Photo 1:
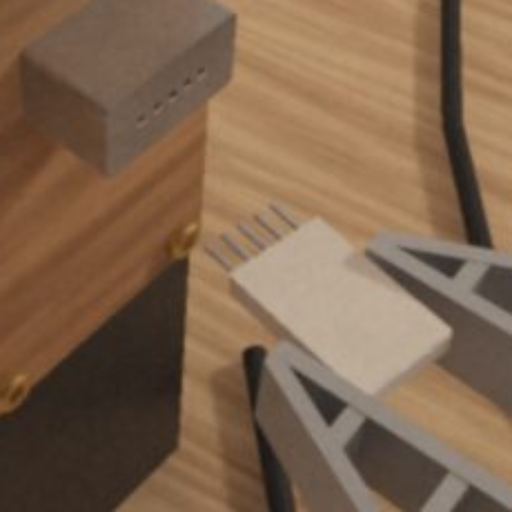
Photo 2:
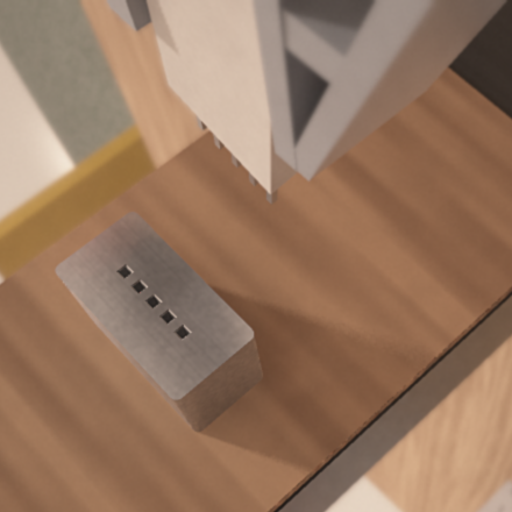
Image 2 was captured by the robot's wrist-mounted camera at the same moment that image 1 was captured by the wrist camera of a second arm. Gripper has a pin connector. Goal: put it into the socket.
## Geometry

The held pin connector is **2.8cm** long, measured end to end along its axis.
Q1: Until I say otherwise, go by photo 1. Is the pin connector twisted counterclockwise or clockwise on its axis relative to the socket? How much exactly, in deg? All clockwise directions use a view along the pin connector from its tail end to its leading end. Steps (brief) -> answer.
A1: Across its leading end, its midline runs from (204, 247) to (274, 202)
Matched to the socket, that would run from (204, 247) to (274, 202)
So it's rolled about 0°
Final answer: 0 degrees
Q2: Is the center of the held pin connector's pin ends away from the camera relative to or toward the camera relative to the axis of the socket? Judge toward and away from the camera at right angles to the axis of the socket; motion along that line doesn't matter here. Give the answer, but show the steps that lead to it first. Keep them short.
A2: Photo 1: leading end at (239, 224), socket at (173, 95)
Photo 2: leading end at (237, 162), socket at (153, 301)
Let g be the gap along the axis, d the offset away from photo 1's camera, and s the offset downward in photo 1
s ≈ 8.0 mm
In photo 1 it looks 15.0 mm out along the axis: 0.89 g + 0.45 d - 0.01 s = 15.0
In photo 2 it looks 13.8 mm across the axis (right is positive): 0.66 d + 0.75 s = 13.8
Solving: g = 11.0 mm, d = 11.8 mm
Final answer: Away
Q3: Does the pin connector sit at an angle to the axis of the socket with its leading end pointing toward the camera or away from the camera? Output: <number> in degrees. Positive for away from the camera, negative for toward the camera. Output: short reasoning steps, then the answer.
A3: If it were straight, the pin connector would be seen about 69° from end-on
It's seen about 61° from end-on
Its tail end leans 69 - 61 = 8° toward the camera, so its leading end points away from the camera
Final answer: 8
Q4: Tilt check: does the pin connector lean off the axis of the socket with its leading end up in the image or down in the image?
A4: Up
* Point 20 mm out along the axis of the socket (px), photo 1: (311, 187)
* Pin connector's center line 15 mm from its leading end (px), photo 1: (326, 301)
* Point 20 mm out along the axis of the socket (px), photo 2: (93, 189)
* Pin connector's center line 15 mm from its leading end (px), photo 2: (226, 61)
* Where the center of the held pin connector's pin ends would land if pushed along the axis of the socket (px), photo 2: (248, 225)
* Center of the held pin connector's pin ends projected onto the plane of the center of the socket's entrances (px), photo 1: (170, 176)
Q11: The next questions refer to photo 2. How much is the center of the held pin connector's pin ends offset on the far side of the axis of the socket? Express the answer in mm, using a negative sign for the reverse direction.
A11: 5.9
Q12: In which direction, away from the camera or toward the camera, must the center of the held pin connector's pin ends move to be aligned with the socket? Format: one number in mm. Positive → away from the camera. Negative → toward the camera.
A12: -5.9
